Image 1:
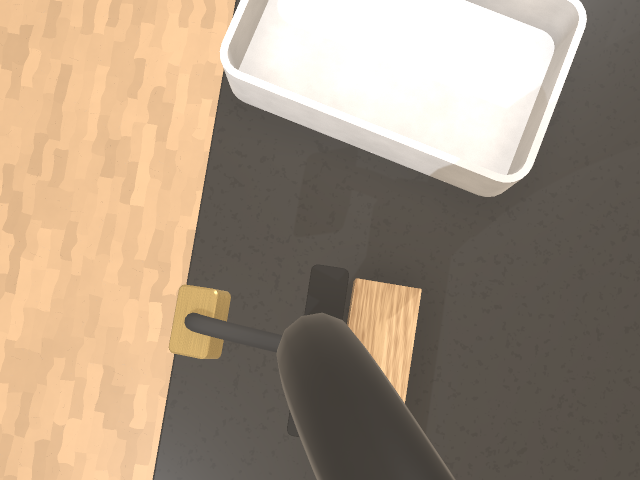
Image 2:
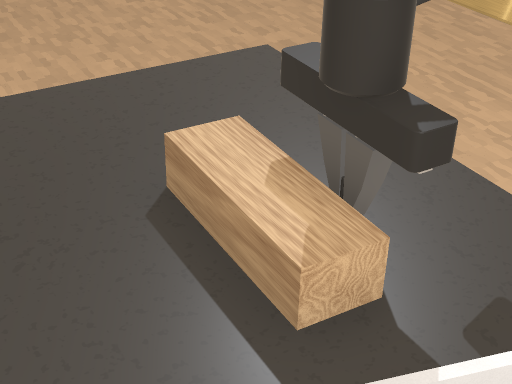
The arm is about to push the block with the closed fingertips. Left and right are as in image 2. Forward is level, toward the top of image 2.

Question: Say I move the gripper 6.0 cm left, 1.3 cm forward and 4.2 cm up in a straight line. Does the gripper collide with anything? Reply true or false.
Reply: true
